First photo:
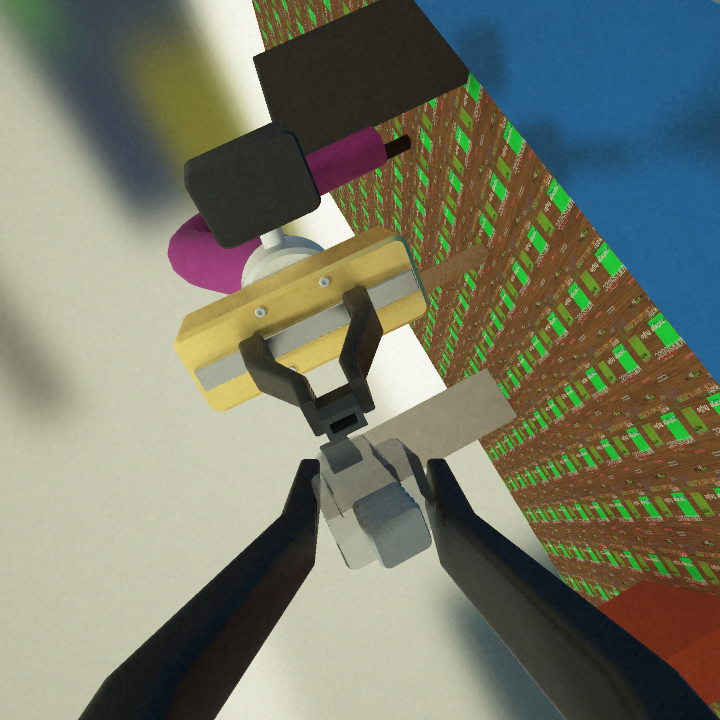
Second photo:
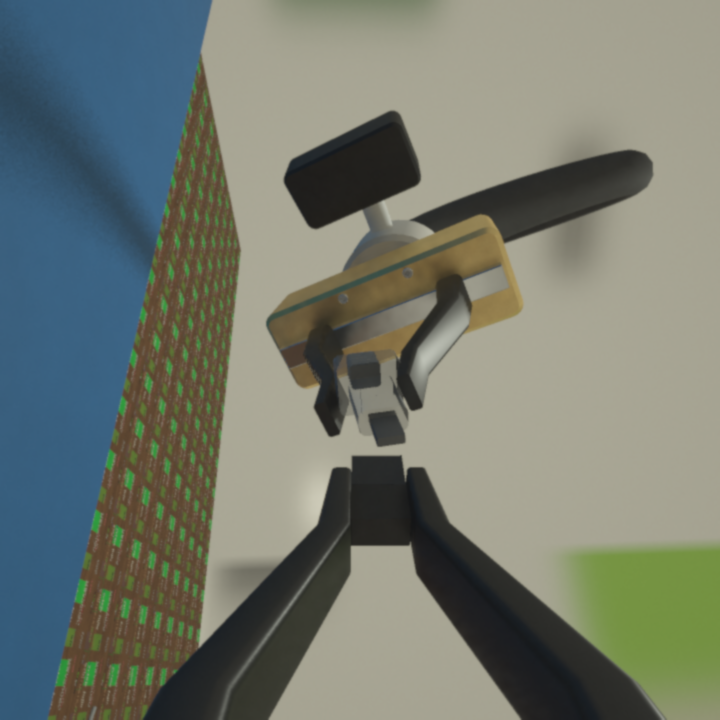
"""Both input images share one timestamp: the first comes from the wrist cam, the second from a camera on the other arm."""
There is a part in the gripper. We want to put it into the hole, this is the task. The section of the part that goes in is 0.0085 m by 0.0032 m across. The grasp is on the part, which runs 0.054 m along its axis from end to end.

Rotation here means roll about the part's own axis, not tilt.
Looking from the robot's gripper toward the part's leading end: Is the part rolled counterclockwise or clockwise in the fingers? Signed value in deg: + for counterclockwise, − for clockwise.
+22
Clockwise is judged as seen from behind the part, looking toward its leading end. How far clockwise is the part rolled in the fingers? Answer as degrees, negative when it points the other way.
-22
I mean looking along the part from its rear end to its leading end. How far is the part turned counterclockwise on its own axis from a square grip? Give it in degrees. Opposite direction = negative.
+22
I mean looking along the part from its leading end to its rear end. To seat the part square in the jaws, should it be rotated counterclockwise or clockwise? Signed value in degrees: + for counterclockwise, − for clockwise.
+22
